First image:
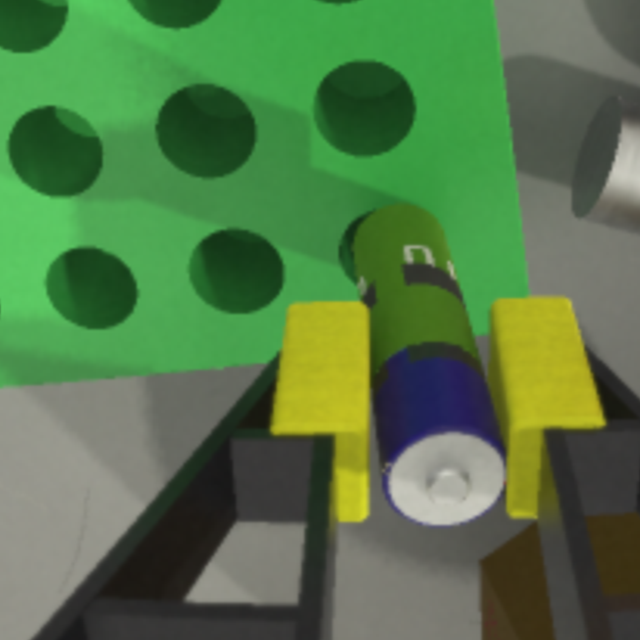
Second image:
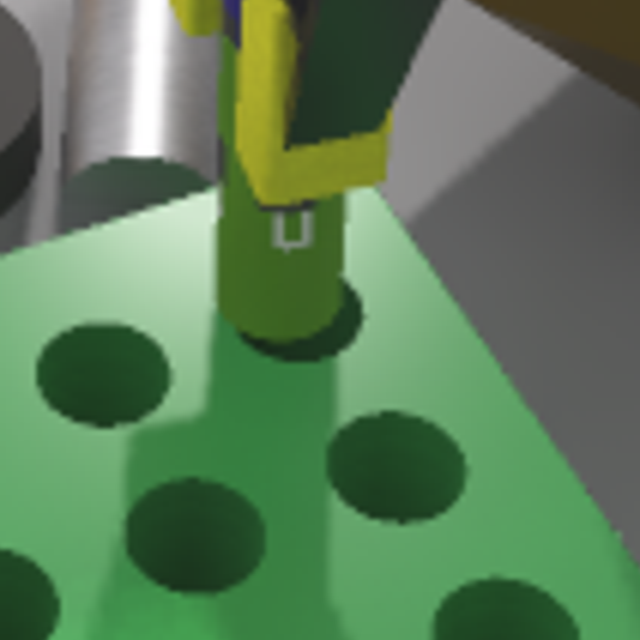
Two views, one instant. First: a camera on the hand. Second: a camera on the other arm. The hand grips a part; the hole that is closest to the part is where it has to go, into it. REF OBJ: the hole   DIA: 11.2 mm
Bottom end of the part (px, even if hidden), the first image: (399, 244)
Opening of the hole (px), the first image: (388, 252)
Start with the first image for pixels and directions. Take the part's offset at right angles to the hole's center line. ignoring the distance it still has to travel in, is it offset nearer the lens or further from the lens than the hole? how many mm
nearer the lens, 1.2 mm
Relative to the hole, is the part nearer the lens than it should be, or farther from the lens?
Nearer
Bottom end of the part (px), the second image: (277, 298)
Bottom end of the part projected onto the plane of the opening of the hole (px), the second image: (277, 302)
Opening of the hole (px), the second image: (296, 310)
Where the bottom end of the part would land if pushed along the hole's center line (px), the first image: (399, 242)
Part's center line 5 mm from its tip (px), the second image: (279, 255)
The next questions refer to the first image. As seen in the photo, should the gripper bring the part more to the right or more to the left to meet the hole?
It should bring it more to the left.
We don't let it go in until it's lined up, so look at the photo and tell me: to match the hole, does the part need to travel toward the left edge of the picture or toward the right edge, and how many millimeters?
Toward the left edge, 1.3 mm
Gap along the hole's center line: 0.5 mm
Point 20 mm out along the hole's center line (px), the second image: (312, 145)
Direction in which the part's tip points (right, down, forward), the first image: [-0.02, -0.29, 0.96]
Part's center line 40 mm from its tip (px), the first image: (441, 452)
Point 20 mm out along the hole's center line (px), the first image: (389, 343)
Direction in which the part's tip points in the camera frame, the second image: [0.06, 0.76, 0.65]
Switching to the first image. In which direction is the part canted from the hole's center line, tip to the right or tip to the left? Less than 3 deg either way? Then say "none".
Left
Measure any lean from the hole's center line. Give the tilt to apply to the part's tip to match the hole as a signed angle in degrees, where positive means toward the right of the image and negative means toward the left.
+4.2°
